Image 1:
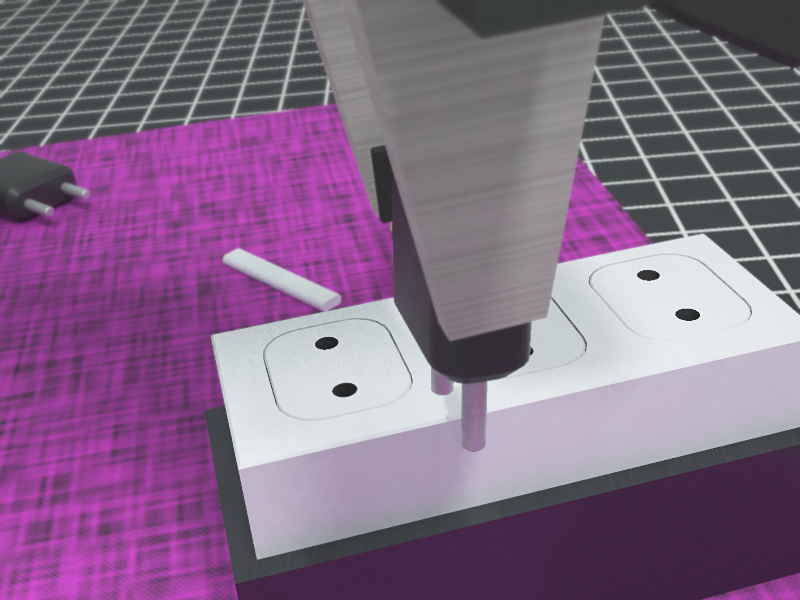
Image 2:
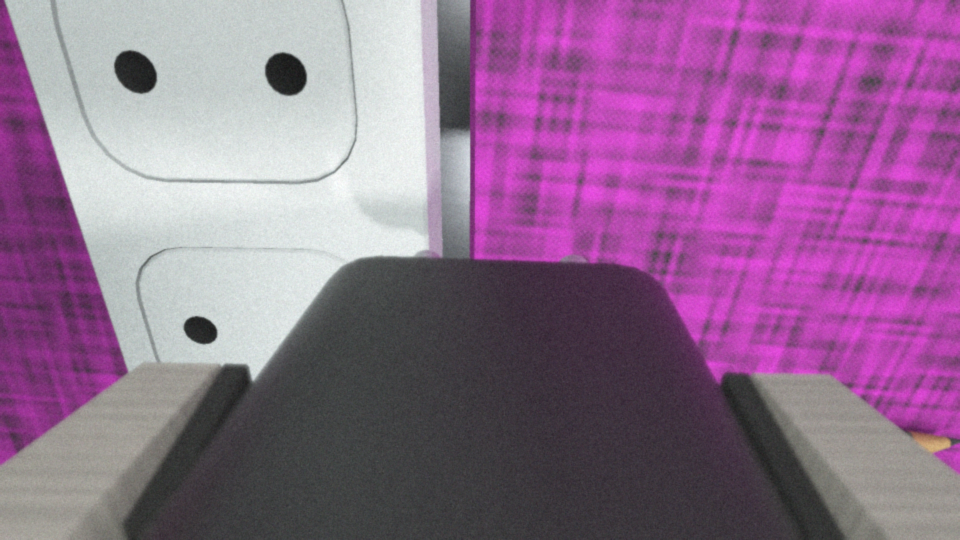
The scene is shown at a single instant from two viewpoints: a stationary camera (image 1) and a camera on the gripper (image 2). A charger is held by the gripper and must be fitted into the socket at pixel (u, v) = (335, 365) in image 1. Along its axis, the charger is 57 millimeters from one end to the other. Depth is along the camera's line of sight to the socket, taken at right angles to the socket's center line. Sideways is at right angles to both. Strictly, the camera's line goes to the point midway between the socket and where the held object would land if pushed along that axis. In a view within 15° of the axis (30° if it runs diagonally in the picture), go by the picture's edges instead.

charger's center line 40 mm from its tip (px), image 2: (482, 490)
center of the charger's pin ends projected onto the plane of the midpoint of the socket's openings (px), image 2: (498, 241)
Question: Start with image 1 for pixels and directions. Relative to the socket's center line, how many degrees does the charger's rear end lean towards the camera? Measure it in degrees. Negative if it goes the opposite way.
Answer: -3.2
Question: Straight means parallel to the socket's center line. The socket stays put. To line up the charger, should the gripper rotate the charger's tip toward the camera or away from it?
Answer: Rotate the tip 3.2° away from the camera.
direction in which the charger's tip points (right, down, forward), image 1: [0.02, 0.89, 0.46]
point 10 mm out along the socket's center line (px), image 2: (236, 370)
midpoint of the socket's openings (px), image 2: (261, 331)
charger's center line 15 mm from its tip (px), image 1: (457, 346)
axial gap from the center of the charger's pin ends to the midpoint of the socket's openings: 8 mm
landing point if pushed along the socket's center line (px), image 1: (459, 451)
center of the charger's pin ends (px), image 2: (499, 266)
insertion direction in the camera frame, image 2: [0.01, -0.46, 0.89]
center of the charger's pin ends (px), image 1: (457, 417)
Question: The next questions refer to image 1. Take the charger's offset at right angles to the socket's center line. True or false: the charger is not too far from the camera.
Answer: True
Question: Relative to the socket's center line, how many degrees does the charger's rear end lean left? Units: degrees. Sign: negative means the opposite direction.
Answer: -4.1
